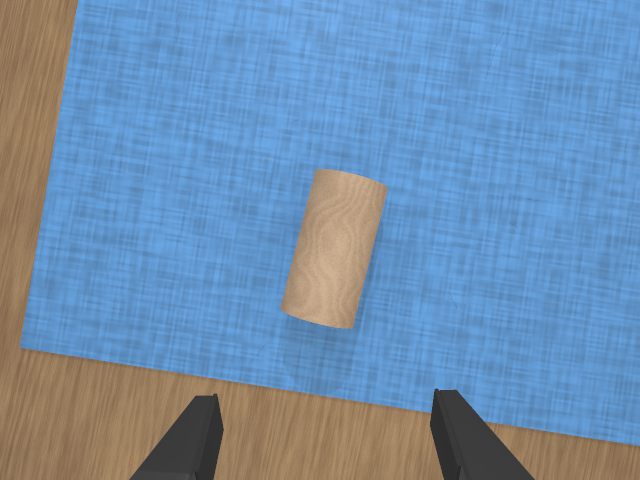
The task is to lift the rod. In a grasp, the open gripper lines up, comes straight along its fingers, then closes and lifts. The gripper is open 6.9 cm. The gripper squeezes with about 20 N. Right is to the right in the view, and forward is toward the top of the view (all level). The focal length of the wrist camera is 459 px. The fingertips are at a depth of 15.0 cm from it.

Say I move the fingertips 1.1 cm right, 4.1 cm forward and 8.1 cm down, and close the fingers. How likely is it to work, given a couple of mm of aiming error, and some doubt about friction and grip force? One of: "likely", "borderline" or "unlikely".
unlikely
